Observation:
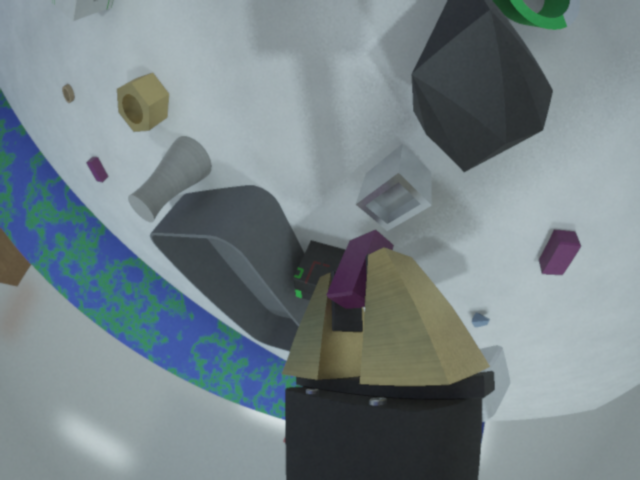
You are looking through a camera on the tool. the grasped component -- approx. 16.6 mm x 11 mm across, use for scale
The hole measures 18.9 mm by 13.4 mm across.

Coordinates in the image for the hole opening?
(392, 204)
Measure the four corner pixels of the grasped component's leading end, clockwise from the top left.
(353, 239), (376, 229), (391, 242), (367, 250)
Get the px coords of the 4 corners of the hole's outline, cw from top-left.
(365, 205), (398, 182), (420, 204), (387, 224)
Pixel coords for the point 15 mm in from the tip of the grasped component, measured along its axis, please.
(360, 271)
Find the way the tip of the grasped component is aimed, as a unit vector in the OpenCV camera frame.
[0.39, -0.79, 0.48]
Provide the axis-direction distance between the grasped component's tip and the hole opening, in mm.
9.6
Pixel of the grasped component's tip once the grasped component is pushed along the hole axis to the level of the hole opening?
(375, 224)
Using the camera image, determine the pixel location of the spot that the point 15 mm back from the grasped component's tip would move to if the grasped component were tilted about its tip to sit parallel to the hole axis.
(364, 269)
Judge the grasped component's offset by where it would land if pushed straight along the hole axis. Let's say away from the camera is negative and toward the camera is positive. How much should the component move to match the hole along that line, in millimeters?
+13.6 mm
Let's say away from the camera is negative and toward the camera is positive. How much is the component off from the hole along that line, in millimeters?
-13.6 mm
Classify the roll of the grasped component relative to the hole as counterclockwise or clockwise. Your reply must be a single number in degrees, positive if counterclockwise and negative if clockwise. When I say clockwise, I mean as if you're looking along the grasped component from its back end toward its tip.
-1
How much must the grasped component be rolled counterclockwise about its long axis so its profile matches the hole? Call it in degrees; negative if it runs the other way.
+1
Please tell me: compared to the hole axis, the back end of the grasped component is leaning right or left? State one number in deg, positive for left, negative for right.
+5
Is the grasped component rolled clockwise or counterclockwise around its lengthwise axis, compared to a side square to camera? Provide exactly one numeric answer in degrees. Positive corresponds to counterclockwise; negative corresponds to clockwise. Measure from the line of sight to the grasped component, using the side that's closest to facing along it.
-33
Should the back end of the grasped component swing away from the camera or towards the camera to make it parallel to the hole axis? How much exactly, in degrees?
7° towards
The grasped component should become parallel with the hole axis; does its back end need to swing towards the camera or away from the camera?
Towards
